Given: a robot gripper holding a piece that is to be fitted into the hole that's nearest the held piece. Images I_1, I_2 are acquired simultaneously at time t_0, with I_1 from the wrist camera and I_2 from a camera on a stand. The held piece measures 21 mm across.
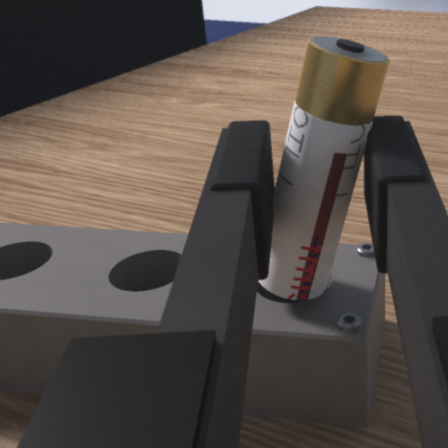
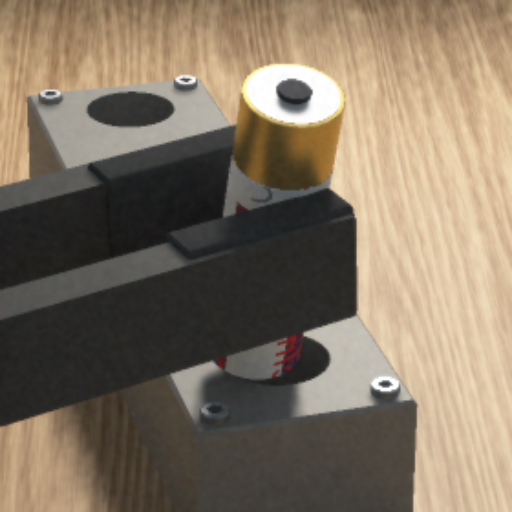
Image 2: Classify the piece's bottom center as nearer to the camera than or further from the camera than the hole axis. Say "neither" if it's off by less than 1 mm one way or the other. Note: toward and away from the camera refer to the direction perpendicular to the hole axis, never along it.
Nearer
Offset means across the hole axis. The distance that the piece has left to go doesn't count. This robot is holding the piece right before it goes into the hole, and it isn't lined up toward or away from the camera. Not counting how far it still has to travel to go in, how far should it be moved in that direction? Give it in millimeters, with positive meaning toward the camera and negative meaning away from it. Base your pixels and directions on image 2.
-2.7 mm
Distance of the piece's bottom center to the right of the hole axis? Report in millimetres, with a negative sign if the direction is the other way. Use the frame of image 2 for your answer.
-5.4
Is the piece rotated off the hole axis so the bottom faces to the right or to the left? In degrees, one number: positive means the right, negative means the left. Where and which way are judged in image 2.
-7
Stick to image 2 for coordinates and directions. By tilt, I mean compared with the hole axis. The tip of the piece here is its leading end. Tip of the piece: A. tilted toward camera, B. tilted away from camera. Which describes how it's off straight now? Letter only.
B
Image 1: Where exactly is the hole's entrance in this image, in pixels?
[293, 279]
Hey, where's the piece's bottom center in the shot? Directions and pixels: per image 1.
[291, 278]
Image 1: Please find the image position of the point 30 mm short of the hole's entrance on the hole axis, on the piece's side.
[287, 190]
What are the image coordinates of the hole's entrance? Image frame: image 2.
[276, 358]
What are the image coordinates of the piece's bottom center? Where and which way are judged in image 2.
[252, 346]
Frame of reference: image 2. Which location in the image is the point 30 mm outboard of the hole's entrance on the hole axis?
[278, 236]
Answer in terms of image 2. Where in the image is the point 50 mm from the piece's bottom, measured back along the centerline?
[281, 170]
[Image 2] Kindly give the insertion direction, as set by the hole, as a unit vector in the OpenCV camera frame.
[-0.03, 0.91, 0.42]
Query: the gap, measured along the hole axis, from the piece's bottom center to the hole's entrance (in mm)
4.4 mm
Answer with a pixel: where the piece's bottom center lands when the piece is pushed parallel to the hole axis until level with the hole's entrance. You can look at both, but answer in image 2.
[252, 364]
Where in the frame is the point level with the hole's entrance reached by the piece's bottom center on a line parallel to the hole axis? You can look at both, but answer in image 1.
[292, 291]
